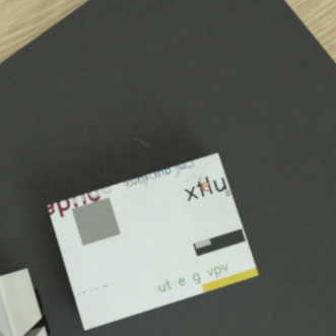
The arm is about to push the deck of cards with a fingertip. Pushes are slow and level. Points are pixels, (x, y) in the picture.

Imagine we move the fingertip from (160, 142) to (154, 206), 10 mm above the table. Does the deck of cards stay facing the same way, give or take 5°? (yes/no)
yes
